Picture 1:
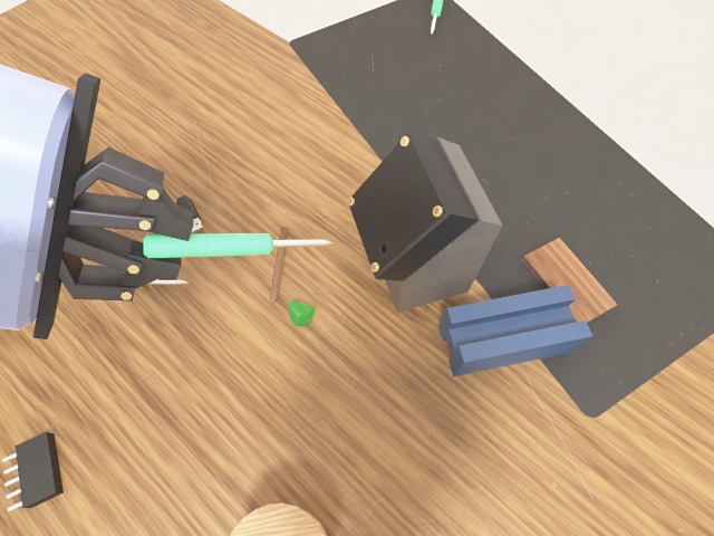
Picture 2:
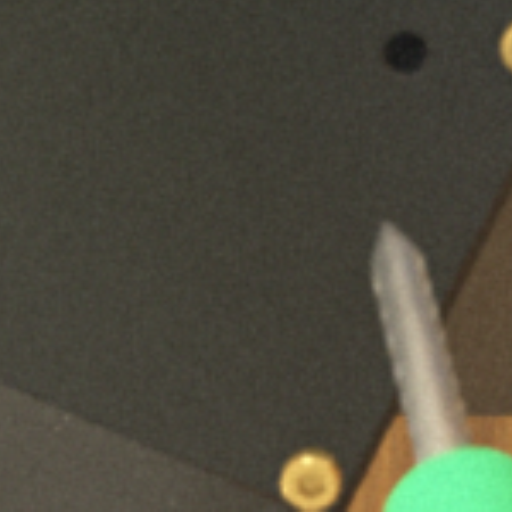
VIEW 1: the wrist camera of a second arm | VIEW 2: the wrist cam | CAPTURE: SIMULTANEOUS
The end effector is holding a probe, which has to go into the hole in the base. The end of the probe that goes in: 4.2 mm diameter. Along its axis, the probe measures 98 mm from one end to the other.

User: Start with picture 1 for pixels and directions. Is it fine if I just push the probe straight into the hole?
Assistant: Not yet. Tilt the probe's rear end 7 degrees toward the top of the picture and 9 degrees nearer to the camera, pivoting on its tip. Then push it straight in.
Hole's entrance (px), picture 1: (383, 248)
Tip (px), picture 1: (333, 242)
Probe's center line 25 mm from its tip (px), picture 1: (291, 243)
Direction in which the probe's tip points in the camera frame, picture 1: [0.87, -0.04, 0.49]
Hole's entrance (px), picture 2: (406, 54)
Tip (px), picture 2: (386, 224)
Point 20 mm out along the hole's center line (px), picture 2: (396, 133)
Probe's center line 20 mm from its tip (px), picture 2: (421, 362)
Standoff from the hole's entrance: 39.2 mm
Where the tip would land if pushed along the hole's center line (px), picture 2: (406, 53)
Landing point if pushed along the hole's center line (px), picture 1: (383, 249)
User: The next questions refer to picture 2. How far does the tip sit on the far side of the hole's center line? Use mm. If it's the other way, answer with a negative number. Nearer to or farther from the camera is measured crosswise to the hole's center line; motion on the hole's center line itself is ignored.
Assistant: -0.1
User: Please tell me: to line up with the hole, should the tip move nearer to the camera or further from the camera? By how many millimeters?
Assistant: Further, 0.1 mm
